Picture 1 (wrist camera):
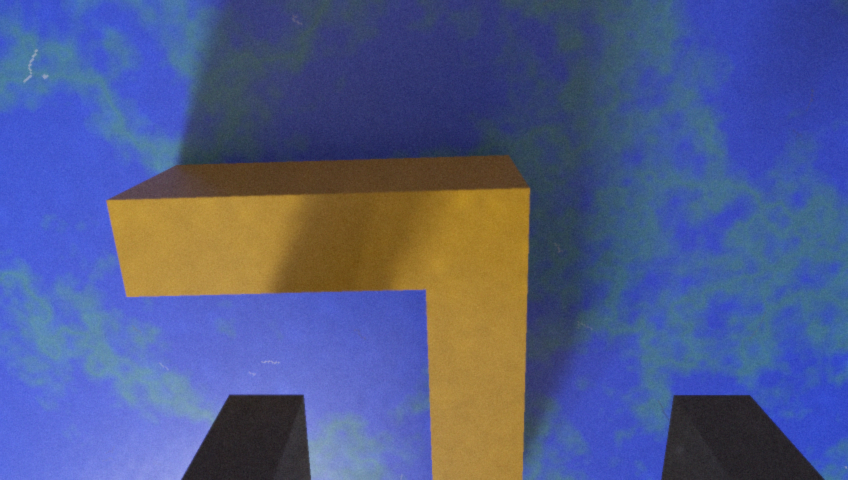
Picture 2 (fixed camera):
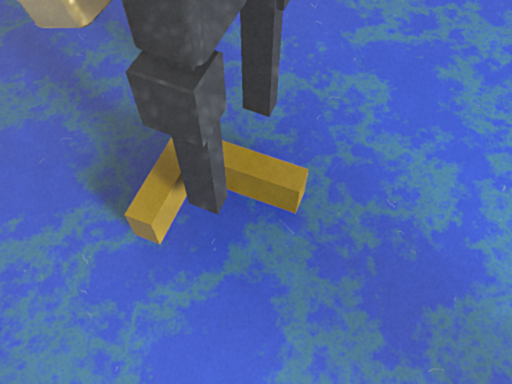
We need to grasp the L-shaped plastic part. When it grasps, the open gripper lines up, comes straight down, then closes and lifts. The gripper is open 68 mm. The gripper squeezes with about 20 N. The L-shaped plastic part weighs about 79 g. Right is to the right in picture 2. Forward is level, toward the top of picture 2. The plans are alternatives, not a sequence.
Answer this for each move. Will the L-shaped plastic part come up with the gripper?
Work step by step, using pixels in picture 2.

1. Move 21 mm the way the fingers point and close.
Open fingertips: (215, 207) and (255, 132)
Their height above the table: 15 mm
Way in: clear.
The fingers overlap it by 16 mm from their tips.
Width at the pads: 18 mm
Once gripped, the pads press on it head-on.
Weight: about 79 g
Center of mass: (210, 178), 19 mm horizontally from the middle of where it's gripped
The pads can hold that.
Answer: Yes

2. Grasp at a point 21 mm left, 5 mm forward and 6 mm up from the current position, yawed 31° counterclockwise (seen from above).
Open fingertips: (199, 100) and (207, 184)
Their height above the table: 42 mm
Way in: clear.
Between the pads: nothing. They close 11 mm short of it.
Answer: No

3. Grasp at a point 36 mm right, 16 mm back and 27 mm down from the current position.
Open fingertips: (269, 233) and (304, 155)
Their height above the table: 9 mm
Way in: clear.
The fingers overlap it by 22 mm from their tips.
Width at the pads: 18 mm
Once gripped, the pads press on it head-on.
Weight: about 79 g
Center of mass: (210, 178), 57 mm horizontally from the middle of where it's gripped
The pads can hold that.
Answer: Yes

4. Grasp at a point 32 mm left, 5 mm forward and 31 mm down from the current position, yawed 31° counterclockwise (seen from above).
Open fingertips: (190, 132) and (196, 211)
Their height above the table: 4 mm
Way in: clear.
The fingers overlap it by 26 mm from their tips.
Width at the pads: 43 mm
Once gripped, the pads press on it about 20° from head-on.
Weight: about 79 g
Center of mass: (210, 178), 22 mm horizontally from the middle of where it's gripped
The pads can hold that.
Answer: Yes

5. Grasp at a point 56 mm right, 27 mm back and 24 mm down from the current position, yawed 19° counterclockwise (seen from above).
Open fingertips: (317, 251) and (318, 163)
Their height above the table: 12 mm
Way in: clear.
The fingers overlap it by 19 mm from their tips.
They only catch its edge, so the first finger pushes it aside.
Answer: No
